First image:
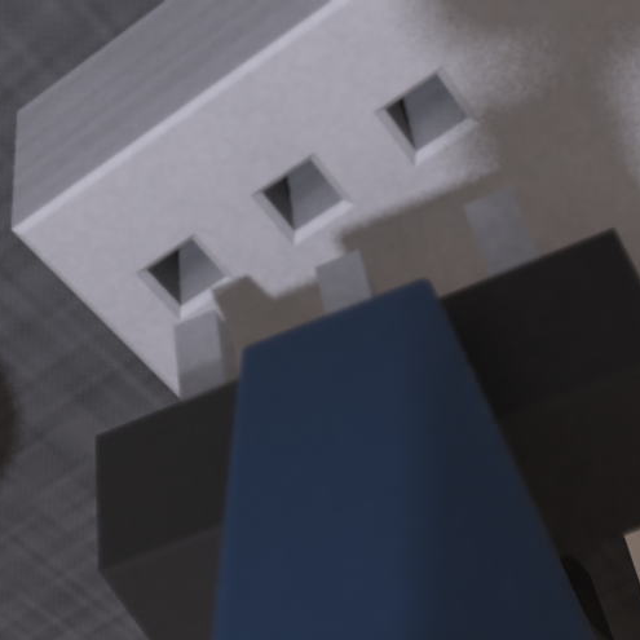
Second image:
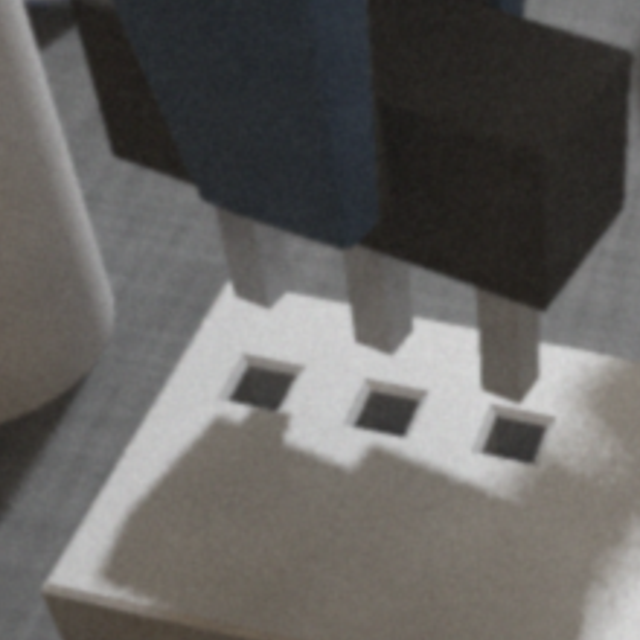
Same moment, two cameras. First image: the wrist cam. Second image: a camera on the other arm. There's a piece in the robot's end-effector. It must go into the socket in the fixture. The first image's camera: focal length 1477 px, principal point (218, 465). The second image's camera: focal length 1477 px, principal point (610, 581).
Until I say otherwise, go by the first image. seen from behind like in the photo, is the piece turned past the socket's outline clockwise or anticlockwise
clockwise
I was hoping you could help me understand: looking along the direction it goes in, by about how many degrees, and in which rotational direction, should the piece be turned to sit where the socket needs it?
12° counterclockwise
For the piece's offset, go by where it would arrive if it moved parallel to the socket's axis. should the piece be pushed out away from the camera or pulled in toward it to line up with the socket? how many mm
pulled in toward the camera, 1 mm
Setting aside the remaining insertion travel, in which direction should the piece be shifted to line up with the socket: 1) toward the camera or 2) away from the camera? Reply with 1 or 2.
1
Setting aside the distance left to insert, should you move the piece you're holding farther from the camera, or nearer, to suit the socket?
Nearer
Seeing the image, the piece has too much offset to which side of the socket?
The right
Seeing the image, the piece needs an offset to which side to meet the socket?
The left
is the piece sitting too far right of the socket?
yes
